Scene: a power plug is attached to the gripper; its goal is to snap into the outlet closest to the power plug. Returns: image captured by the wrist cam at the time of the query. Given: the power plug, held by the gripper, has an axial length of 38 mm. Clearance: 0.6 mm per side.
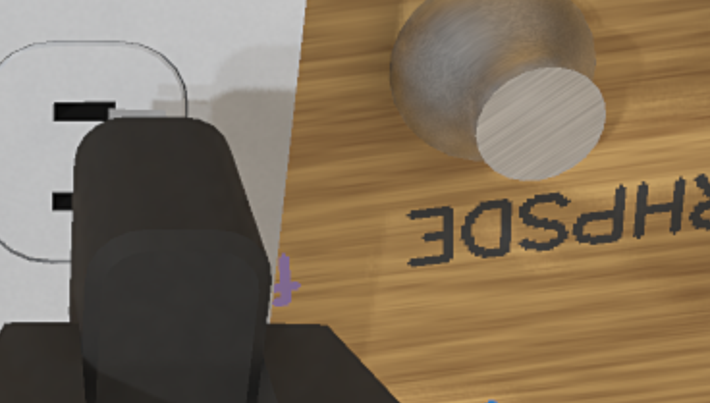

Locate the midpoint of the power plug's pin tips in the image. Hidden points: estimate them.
[133, 162]
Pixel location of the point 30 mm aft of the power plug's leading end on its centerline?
[162, 319]
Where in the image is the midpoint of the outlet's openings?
[83, 157]
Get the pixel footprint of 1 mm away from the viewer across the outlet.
7.0
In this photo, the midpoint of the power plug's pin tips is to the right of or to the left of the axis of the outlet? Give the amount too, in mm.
right, 5.9 mm
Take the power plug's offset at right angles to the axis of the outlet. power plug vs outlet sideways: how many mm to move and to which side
5.9 mm, left
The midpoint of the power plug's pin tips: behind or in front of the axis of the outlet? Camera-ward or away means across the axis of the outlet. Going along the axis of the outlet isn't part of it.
in front
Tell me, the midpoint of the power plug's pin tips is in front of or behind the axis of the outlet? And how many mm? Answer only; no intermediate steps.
in front, 3.4 mm
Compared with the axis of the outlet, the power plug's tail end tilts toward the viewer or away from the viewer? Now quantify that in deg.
0°
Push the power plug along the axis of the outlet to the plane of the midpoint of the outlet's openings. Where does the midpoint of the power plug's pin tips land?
[126, 127]
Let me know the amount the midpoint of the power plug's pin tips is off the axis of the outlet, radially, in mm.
6.8 mm
